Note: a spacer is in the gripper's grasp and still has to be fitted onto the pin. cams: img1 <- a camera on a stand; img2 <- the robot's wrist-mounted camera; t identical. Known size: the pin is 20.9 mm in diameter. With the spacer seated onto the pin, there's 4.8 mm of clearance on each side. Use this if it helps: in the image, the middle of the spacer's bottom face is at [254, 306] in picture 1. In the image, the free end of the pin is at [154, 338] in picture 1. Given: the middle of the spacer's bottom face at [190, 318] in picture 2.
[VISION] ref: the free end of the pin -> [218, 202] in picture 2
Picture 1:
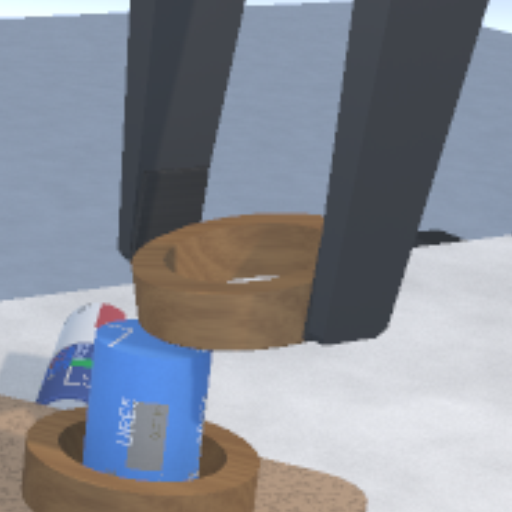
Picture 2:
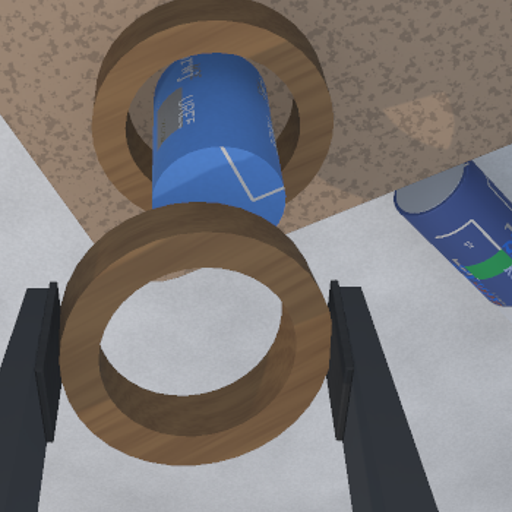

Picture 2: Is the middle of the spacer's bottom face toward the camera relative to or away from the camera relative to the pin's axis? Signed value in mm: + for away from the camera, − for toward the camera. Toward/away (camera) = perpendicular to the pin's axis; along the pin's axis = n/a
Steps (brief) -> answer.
Picture 2: leading end at [190, 318], pin at [218, 202]
Picture 1: leading end at [254, 306], pin at [154, 338]
Let g be the gap along the axis, d the offset away from picture 2's camera, and s the offset to the right in picture 2
s ≈ -5.6 mm
In picture 2 it looks 18.3 mm out along the axis: 0.59 g + 0.8 d + 0.03 s = 18.3
In picture 1 it looks 7.8 mm out along the axis: 0.95 g + 0.24 d + 0.22 s = 7.8
Solving: g = 4.5 mm, d = 19.8 mm
Answer: 19.8
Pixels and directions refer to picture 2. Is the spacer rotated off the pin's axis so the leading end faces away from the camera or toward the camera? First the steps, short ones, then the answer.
If it were straight, the spacer would be seen about 43° from end-on
It's seen about 33° from end-on
Its back end leans 43 - 33 = 10° toward the camera, so its leading end points away from the camera
Answer: away
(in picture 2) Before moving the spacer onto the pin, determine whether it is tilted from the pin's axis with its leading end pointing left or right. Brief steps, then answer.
Leading end at [190, 318]
10 mm back along its center line: [198, 353]
If it were straight, that would be at [191, 363]
The difference has a component of 7.3 px right
At about 6.5 px/mm, that's 7.3 / 6.5 = 1.1 mm
Its back end leans asin(1.1 / 10) = 6° that way, so its leading end points left
Answer: left
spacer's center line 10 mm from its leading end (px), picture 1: [249, 255]
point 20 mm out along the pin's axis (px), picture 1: [165, 231]
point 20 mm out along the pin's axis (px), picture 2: [225, 288]
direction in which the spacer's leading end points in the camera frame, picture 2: [-0.14, -0.39, 0.91]
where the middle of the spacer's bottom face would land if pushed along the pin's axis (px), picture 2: [189, 298]
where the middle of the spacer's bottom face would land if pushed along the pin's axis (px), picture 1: [251, 330]
